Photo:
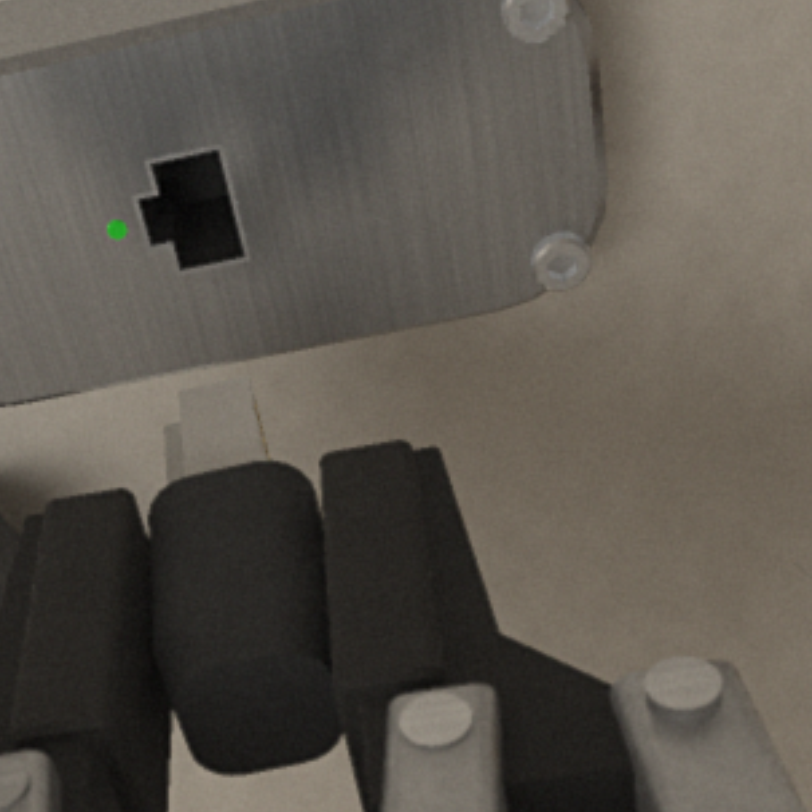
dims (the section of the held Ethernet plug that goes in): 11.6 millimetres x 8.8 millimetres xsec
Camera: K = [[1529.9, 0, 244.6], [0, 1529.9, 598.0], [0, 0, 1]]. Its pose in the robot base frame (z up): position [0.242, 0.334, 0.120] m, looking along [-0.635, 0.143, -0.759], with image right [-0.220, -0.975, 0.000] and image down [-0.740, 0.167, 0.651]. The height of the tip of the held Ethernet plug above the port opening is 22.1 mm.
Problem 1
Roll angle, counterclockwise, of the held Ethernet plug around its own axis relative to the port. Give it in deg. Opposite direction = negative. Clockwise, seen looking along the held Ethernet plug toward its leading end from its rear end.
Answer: -1
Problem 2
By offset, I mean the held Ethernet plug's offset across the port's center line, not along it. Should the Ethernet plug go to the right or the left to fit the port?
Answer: It should go to the left.
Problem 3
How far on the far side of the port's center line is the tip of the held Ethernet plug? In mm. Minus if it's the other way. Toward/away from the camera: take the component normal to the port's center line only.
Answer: 11
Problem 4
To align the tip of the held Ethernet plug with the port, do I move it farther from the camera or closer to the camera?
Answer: closer
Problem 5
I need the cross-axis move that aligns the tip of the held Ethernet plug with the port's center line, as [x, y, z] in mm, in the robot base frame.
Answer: [11.8, 0.3, 0.0]
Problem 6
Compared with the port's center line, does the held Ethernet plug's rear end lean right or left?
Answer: right
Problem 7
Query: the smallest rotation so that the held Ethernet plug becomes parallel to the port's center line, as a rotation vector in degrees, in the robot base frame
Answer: [-4, 0, 0]
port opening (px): [198, 211]
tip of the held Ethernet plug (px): [227, 433]
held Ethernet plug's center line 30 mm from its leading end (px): [252, 646]
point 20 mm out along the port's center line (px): [193, 313]
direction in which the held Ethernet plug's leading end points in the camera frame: [-0.07, -0.64, 0.77]
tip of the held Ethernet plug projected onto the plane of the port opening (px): [228, 312]
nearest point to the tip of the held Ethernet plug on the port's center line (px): [193, 326]
